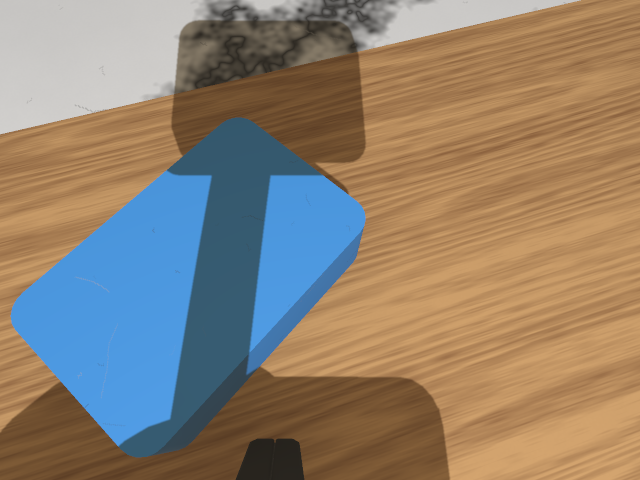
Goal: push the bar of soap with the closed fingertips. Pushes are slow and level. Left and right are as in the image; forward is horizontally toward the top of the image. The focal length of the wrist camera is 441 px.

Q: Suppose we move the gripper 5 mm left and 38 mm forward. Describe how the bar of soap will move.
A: It slides, and turns counterclockwise by about 10° (seen from above).

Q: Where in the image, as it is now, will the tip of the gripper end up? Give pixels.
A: (262, 296)

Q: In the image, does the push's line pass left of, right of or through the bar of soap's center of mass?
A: Right of it

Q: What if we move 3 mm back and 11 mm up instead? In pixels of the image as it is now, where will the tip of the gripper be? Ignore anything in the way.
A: (270, 462)

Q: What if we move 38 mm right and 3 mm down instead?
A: (422, 444)
